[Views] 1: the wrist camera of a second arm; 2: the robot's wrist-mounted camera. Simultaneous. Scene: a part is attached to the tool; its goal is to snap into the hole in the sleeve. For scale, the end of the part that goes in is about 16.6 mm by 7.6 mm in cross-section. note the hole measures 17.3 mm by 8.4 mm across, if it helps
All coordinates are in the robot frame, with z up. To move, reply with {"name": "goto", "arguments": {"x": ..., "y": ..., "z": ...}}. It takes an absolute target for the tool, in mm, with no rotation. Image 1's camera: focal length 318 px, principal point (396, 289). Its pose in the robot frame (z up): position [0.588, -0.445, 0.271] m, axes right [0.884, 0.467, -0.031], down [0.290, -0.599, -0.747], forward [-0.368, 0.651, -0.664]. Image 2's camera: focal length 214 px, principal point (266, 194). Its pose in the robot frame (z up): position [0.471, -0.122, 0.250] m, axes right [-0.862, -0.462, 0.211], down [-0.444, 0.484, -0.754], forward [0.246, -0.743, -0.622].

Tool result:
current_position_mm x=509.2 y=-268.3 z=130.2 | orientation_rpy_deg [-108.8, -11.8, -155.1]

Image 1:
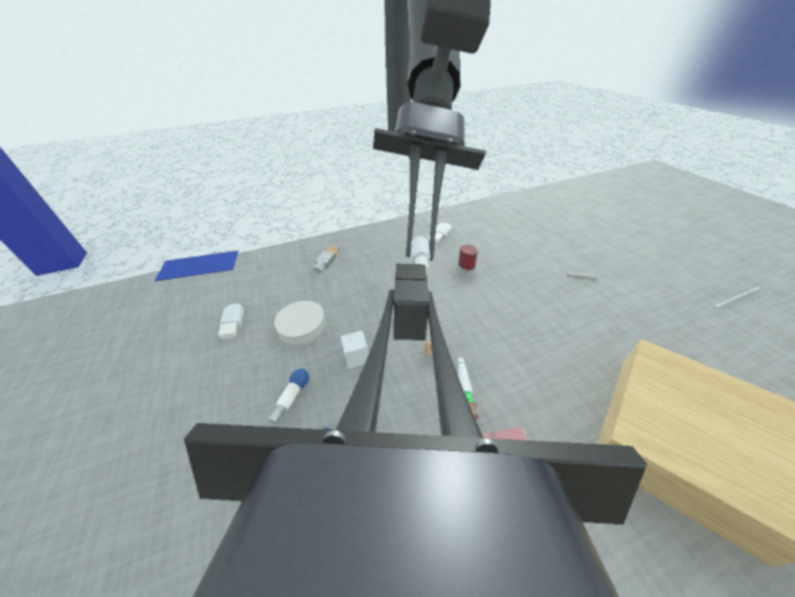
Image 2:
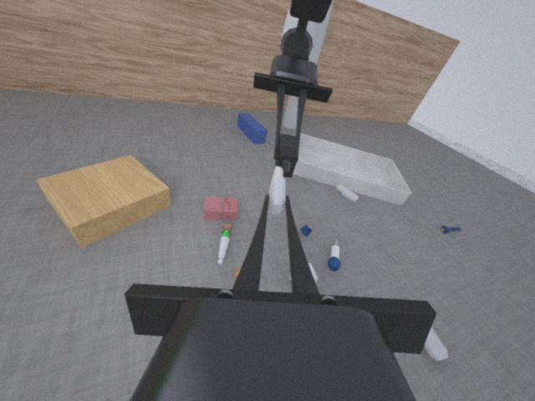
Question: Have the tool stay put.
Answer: {"name": "goto", "arguments": {"x": 509.2, "y": -268.3, "z": 130.2}}
